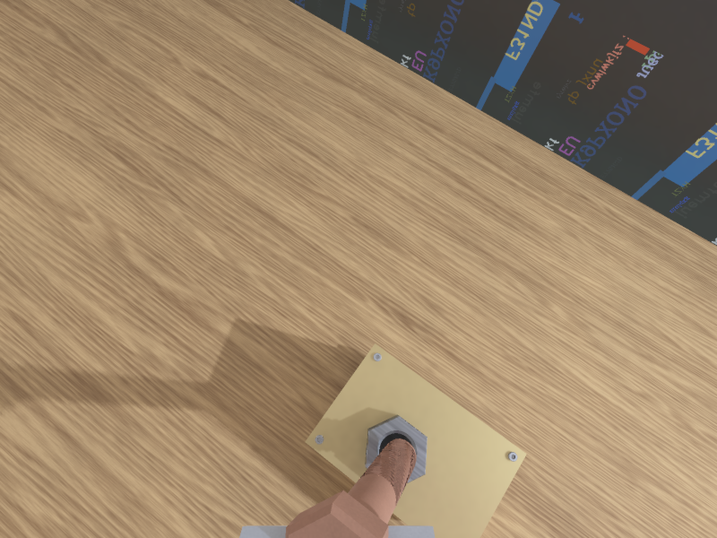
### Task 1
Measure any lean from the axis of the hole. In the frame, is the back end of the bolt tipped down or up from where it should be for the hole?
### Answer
down
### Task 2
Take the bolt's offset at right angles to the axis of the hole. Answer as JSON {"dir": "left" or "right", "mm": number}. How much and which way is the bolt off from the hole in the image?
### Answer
{"dir": "right", "mm": 0.9}
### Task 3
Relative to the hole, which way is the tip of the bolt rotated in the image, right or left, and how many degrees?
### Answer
Right, 15 degrees
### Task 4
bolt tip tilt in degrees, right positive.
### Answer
15
